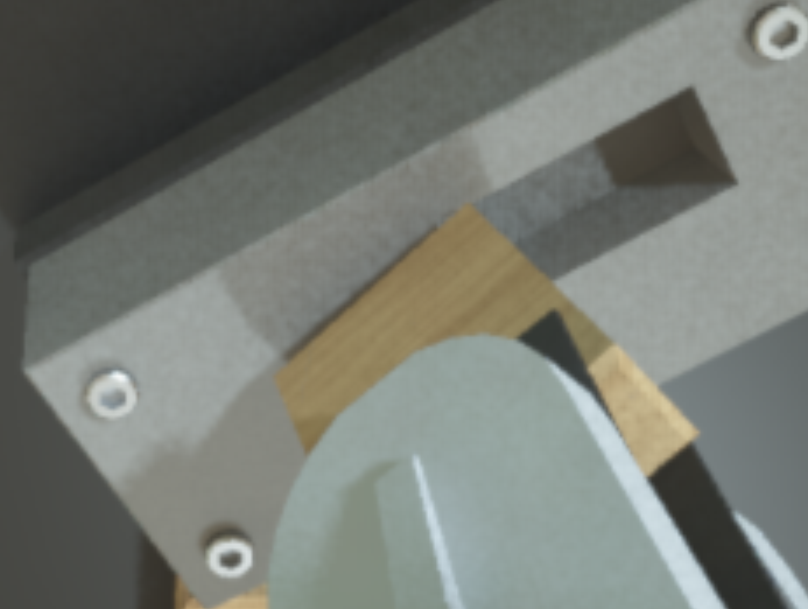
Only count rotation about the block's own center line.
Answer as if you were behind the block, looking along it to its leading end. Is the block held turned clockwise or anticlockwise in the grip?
clockwise

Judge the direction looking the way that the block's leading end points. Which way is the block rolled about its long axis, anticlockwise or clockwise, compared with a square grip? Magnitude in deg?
clockwise, 6 degrees

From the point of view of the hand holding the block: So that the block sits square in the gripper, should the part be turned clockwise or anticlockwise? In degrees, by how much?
anticlockwise, 6 degrees

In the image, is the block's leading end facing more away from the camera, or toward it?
away

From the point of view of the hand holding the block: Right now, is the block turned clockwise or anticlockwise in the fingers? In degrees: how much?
clockwise, 6 degrees
